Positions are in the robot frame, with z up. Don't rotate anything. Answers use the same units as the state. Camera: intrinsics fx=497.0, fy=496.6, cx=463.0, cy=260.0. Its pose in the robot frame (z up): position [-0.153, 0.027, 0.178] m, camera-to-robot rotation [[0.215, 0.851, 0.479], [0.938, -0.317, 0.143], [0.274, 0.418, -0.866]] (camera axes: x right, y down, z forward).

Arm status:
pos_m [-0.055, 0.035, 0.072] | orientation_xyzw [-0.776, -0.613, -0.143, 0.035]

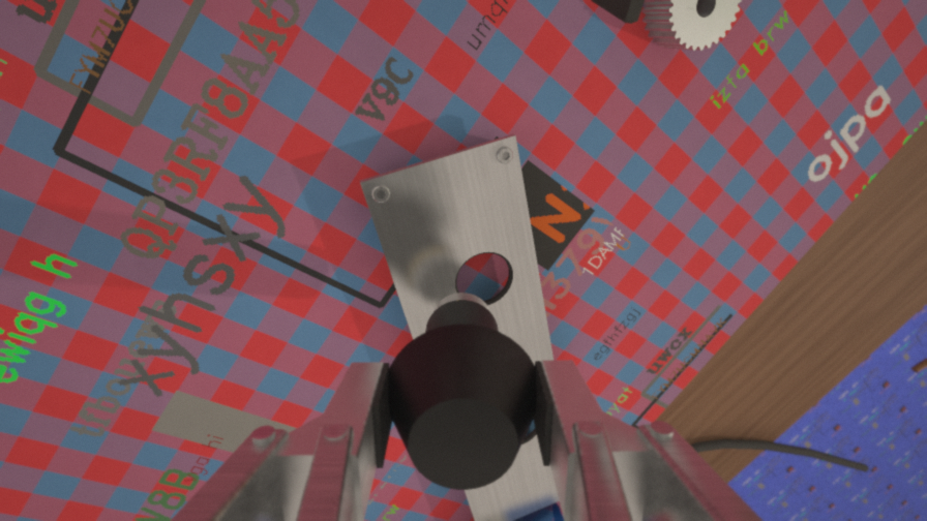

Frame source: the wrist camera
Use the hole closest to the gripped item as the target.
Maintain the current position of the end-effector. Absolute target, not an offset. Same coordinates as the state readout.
[-0.055, 0.035, 0.072]
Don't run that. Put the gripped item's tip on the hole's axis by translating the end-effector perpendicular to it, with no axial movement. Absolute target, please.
[-0.059, 0.050, 0.072]
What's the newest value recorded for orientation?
[-0.776, -0.613, -0.143, 0.035]
